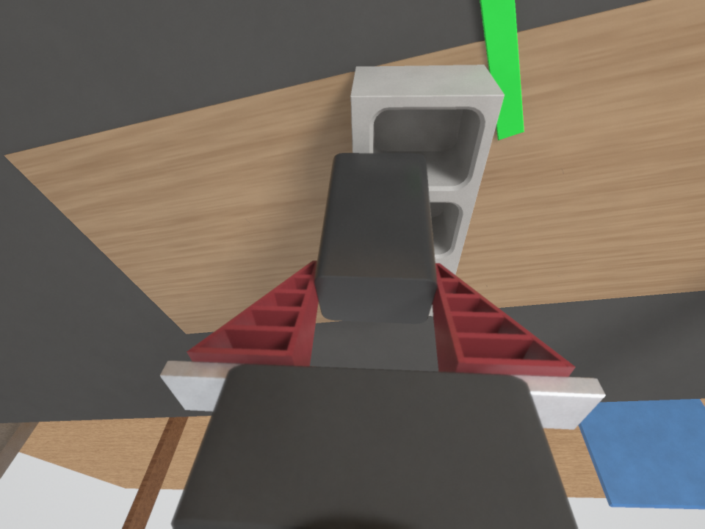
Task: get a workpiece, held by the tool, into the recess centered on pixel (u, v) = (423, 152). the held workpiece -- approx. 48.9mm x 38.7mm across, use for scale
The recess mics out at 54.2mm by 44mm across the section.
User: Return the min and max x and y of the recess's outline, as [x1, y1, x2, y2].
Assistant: [372, 110, 484, 188]
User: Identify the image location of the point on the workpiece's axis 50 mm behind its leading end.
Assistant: (376,253)
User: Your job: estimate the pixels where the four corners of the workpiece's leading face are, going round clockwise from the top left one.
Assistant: (331,152), (427,153), (418,207), (337,206)
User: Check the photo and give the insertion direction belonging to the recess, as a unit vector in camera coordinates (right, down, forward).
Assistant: [0.06, -0.71, 0.70]
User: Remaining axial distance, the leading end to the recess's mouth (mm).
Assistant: 7.5 mm
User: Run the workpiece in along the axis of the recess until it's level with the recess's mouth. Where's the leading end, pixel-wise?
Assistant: (378,174)
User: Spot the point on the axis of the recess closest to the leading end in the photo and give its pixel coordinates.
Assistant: (424,159)
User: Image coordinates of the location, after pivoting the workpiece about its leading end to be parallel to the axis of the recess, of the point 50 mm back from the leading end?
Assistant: (377,241)
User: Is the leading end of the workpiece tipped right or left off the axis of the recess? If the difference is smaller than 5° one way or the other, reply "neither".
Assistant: neither
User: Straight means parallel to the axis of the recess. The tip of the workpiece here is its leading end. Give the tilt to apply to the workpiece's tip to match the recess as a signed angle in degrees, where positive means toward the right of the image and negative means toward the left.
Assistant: -2°
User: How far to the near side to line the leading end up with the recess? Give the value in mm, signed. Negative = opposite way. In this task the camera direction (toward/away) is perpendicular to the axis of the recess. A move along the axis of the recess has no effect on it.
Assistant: +10.5
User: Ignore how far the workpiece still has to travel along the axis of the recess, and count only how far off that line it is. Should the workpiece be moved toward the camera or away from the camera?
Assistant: toward the camera
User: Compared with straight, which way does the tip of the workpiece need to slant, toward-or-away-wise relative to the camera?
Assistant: Away from the camera
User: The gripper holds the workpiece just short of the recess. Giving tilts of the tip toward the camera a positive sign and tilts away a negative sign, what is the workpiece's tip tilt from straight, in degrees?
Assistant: +9°
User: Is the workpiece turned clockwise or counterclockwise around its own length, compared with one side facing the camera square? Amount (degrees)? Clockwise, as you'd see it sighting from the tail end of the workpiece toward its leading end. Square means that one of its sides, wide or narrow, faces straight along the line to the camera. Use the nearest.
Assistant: 0°
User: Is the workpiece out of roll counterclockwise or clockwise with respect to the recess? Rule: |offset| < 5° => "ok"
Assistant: ok
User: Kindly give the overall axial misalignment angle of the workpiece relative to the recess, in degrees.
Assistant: 9°
